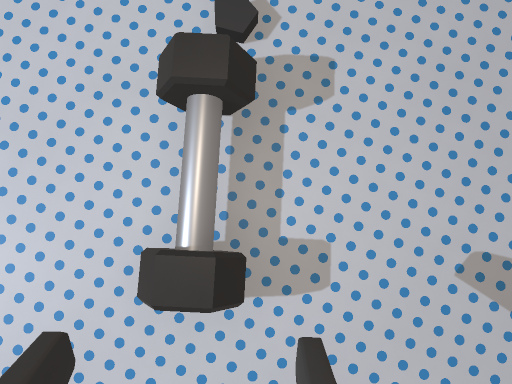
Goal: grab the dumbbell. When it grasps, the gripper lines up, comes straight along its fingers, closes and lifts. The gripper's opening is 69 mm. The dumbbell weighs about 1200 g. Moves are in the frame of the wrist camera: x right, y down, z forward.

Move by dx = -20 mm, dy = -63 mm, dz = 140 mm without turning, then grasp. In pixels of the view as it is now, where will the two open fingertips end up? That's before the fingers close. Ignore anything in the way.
(144, 169) and (245, 172)

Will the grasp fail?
No.
